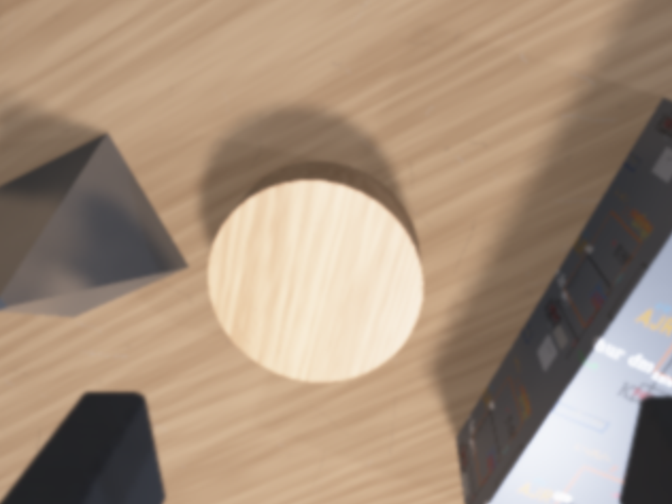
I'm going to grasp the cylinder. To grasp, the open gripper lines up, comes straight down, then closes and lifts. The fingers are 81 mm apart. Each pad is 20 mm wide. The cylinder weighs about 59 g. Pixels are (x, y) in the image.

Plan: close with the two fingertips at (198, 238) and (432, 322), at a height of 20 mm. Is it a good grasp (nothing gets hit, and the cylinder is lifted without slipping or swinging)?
Yes
